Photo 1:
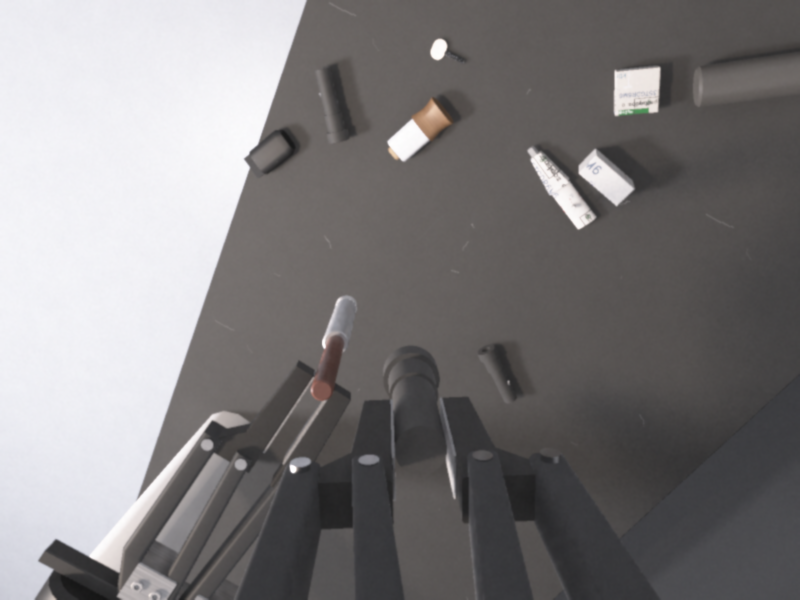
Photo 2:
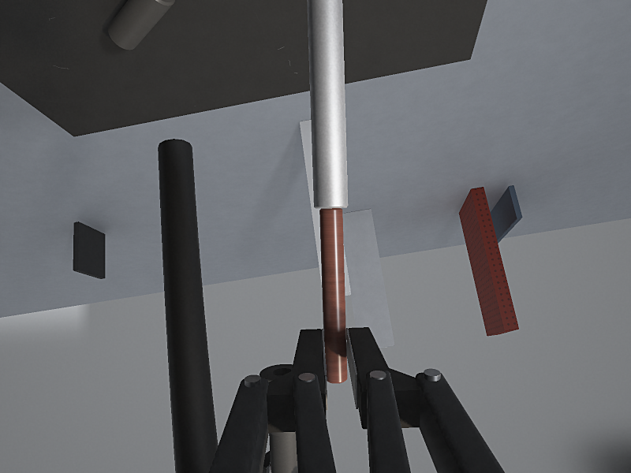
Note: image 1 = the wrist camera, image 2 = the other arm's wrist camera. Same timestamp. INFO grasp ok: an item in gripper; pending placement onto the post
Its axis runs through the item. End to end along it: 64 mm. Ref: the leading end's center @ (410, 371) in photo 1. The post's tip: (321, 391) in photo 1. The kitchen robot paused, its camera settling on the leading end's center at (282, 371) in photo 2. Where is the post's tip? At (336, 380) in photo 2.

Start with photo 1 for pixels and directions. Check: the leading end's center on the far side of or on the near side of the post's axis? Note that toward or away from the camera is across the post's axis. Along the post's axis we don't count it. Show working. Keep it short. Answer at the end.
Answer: Photo 1: leading end at (410, 371), post at (321, 391)
Photo 2: leading end at (282, 371), post at (336, 380)
Let g be the gap along the axis, d the offset away from photo 1's camera, and s the offset to the right in photo 1
s ≈ 32.1 mm
In photo 1 it looks -15.3 mm out along the axis: 0.37 g + 0.91 d - 0.18 s = -15.3
In photo 2 it looks -3.8 mm out along the axis: 0.93 g + 0.33 d - 0.16 s = -3.8
Solving: g = 6.0 mm, d = -12.9 mm
Answer: Near side

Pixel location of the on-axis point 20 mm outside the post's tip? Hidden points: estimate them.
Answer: (315, 411)

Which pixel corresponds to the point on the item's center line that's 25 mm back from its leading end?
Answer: (413, 396)

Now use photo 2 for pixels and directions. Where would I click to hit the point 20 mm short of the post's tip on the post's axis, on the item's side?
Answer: (337, 431)

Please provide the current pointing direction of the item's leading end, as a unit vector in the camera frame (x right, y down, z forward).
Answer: [-0.03, -1.00, -0.08]

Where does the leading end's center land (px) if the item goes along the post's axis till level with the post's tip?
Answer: (282, 358)

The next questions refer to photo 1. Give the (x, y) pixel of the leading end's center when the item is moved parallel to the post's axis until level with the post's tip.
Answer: (409, 366)
